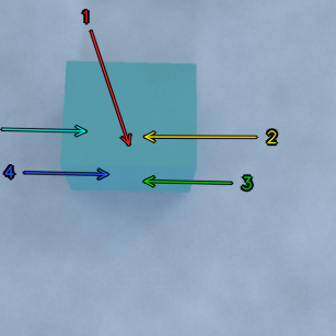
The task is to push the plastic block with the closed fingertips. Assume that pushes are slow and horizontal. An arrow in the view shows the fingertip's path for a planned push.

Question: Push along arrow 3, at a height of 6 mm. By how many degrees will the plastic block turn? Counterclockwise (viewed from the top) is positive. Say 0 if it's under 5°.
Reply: -32
